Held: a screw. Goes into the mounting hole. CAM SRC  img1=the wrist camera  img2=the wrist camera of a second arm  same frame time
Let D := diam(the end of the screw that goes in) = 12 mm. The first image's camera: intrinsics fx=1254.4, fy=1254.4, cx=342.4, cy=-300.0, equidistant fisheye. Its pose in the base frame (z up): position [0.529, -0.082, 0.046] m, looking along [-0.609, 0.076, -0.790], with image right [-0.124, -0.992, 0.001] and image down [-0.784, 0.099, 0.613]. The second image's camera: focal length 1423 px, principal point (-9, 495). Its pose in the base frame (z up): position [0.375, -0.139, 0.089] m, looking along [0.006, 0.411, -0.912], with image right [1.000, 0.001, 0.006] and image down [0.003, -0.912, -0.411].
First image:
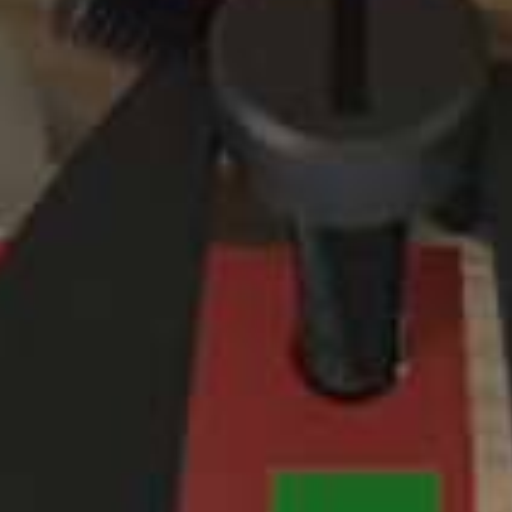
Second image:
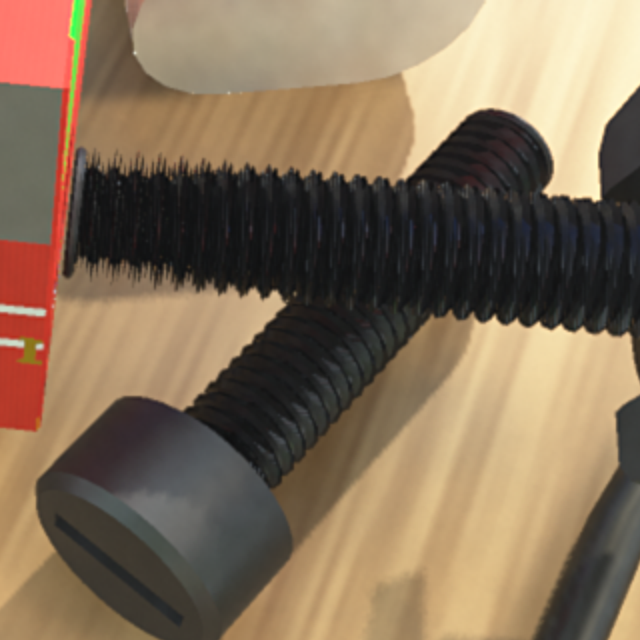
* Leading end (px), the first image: (350, 348)
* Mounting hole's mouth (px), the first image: (350, 349)
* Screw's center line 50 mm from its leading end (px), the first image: (349, 137)
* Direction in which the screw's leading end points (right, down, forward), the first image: [0.01, 0.79, 0.61]
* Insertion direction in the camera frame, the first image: [0.01, 0.79, 0.61]
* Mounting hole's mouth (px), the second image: (63, 212)
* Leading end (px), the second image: (69, 212)
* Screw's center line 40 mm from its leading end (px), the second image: (525, 259)
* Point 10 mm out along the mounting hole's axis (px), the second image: (176, 223)
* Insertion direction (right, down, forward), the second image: [-0.99, -0.11, 0.04]
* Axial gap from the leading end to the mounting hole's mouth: 0.5 mm
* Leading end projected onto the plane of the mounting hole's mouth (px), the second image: (63, 212)
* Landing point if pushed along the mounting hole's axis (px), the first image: (350, 349)
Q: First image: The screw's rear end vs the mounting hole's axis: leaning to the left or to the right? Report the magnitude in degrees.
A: 0.0 deg
